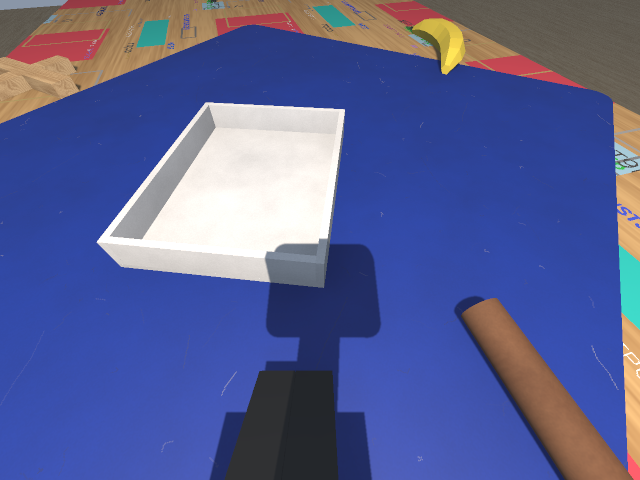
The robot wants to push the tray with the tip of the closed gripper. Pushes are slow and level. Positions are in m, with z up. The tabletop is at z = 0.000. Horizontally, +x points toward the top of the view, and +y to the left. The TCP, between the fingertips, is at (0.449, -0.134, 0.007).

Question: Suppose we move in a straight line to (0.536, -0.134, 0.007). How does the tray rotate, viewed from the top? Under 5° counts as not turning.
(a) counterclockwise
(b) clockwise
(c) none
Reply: a

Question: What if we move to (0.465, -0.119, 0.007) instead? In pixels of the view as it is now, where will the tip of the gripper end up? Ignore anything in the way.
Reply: (263, 346)
